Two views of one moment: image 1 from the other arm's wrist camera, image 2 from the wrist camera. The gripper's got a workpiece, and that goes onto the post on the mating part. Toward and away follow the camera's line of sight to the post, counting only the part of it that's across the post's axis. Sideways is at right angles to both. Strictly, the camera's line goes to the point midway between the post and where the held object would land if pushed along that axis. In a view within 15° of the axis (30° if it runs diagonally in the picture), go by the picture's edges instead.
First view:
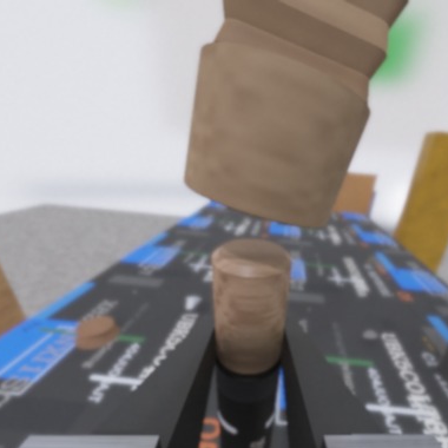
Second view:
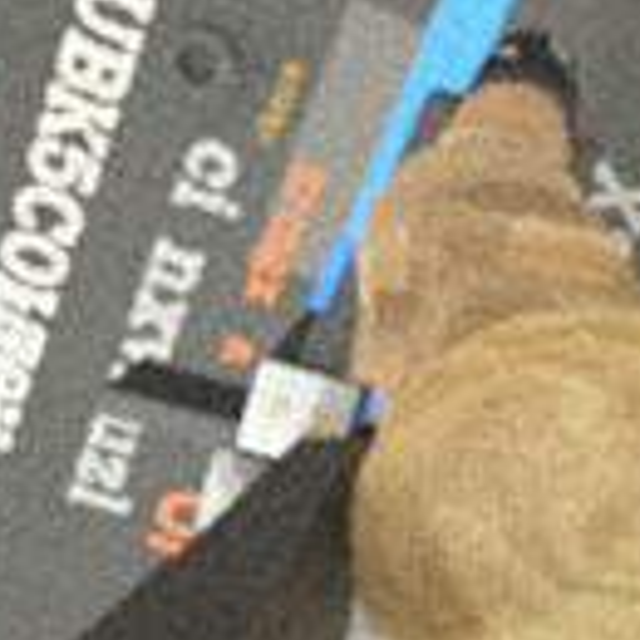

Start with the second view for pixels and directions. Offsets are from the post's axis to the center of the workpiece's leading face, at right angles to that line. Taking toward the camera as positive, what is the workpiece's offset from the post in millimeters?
-3 mm
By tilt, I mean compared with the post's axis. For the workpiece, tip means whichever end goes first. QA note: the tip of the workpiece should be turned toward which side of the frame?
Right
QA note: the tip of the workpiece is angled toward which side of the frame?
Left
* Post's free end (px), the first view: (252, 250)
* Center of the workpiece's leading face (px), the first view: (258, 201)
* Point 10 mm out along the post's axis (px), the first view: (254, 214)
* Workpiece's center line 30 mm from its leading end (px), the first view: (301, 38)
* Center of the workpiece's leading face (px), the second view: (478, 251)
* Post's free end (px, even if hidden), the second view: (489, 199)
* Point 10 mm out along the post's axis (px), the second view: (482, 219)
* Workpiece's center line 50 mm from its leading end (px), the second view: (541, 420)
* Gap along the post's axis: 14 mm
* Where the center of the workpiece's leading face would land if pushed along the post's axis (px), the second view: (488, 220)
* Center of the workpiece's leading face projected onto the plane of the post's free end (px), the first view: (255, 256)
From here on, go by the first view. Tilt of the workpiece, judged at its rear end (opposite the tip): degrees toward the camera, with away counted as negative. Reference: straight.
-3.6°
